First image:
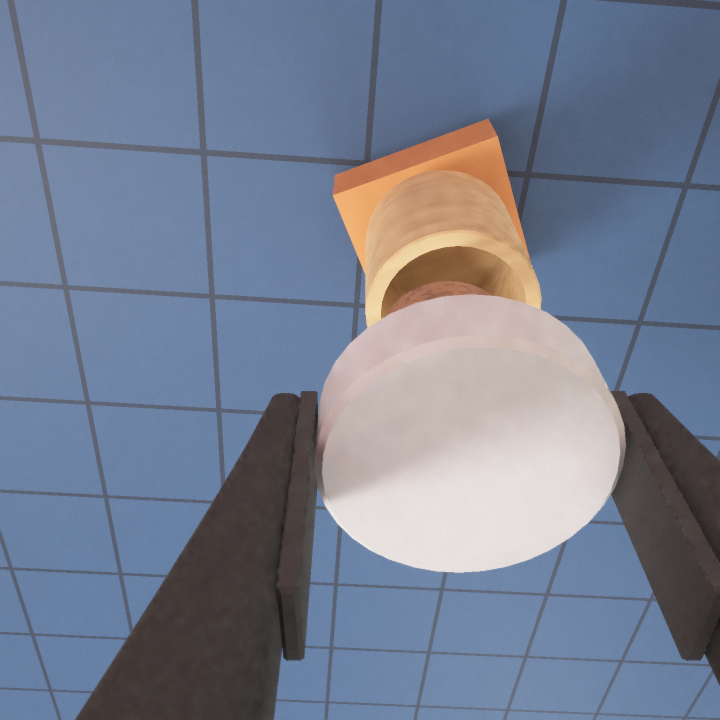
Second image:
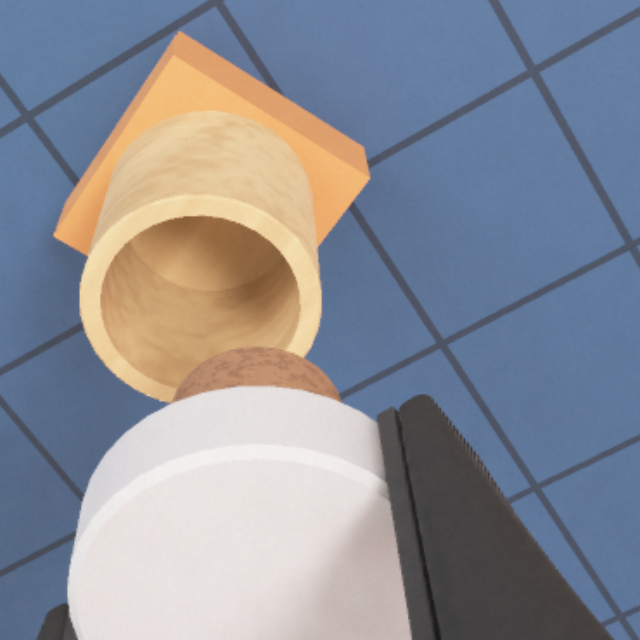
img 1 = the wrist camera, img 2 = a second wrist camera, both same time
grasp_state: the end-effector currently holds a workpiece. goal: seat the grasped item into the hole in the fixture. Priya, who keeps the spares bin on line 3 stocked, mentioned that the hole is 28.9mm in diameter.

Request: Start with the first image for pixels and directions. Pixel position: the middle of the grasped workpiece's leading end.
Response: [444, 341]

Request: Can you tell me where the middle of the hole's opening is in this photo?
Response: [453, 312]

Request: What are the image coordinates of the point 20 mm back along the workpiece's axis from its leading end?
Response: [458, 414]

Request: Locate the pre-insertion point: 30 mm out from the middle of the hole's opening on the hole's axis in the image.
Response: [472, 404]

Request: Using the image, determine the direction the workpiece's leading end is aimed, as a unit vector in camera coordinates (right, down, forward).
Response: [0.00, -0.54, 0.84]

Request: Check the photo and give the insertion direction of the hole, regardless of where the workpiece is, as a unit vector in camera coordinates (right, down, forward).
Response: [0.01, -0.56, 0.83]

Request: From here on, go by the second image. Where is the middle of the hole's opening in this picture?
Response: [200, 306]

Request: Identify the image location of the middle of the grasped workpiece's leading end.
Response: [256, 420]

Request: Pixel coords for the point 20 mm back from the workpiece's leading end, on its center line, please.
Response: [257, 527]

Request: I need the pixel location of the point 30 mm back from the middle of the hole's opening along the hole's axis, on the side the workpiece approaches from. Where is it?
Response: [188, 428]

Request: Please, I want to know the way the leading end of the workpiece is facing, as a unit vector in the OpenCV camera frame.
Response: [-0.01, -0.41, 0.91]

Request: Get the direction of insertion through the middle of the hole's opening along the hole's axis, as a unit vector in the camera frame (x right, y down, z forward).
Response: [0.00, -0.39, 0.92]

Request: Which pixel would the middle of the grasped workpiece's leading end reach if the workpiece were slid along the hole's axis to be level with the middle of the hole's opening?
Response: [257, 328]

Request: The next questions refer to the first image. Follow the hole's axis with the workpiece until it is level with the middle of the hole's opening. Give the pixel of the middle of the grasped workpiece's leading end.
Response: [433, 277]

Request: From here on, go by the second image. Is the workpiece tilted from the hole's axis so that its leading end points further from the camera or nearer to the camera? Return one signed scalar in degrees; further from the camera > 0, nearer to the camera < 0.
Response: -1

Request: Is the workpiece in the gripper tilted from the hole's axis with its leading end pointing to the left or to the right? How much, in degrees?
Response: 1° left

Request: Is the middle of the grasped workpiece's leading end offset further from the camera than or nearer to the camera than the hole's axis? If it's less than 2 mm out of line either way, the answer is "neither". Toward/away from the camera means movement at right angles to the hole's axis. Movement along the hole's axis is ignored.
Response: Further

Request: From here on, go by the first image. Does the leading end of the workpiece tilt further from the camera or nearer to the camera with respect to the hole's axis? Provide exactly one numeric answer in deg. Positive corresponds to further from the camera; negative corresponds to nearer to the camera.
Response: 1
